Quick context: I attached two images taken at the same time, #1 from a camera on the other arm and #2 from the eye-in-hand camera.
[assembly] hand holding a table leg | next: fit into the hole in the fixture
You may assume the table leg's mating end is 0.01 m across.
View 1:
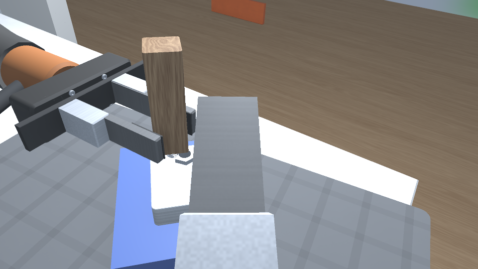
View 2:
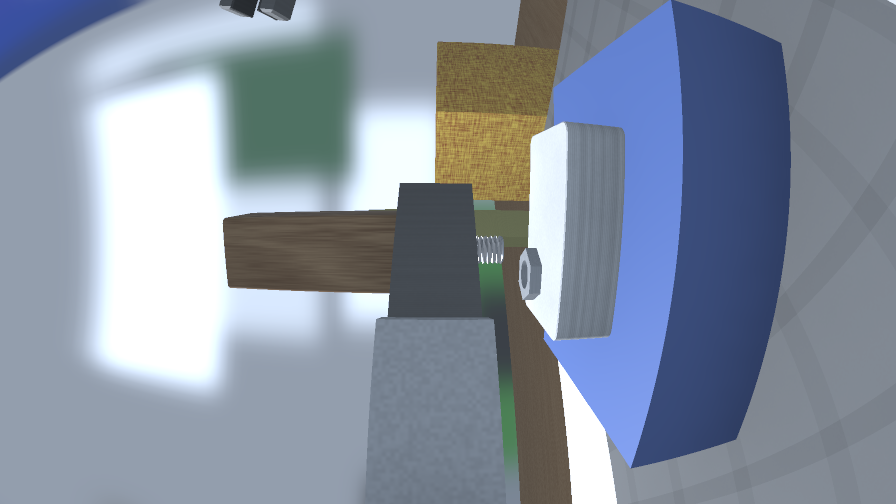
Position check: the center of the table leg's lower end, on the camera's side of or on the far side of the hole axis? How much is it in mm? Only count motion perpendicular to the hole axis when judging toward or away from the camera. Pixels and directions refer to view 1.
11.6 mm to the camera's side
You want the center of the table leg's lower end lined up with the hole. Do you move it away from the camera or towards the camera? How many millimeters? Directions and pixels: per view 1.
11.6 mm away
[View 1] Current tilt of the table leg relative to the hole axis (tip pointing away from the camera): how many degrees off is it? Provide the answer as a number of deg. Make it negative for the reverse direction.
0
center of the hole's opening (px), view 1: [184, 153]
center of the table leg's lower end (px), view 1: [172, 154]
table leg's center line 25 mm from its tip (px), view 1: [170, 130]
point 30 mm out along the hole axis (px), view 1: [182, 126]
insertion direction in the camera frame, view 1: [-0.05, 0.79, 0.62]
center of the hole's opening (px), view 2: [524, 274]
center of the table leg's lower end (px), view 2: [501, 249]
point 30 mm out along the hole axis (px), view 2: [445, 274]
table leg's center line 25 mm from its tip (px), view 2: [429, 249]
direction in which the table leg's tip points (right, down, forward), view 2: [1.00, 0.01, 0.04]
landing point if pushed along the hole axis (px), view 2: [532, 250]
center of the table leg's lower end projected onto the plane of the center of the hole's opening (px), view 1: [173, 163]
